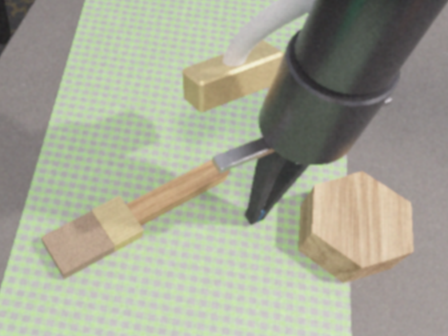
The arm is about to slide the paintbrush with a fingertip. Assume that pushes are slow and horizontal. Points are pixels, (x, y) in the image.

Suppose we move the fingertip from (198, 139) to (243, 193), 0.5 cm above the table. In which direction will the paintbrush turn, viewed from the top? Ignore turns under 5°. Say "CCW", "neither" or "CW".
CW
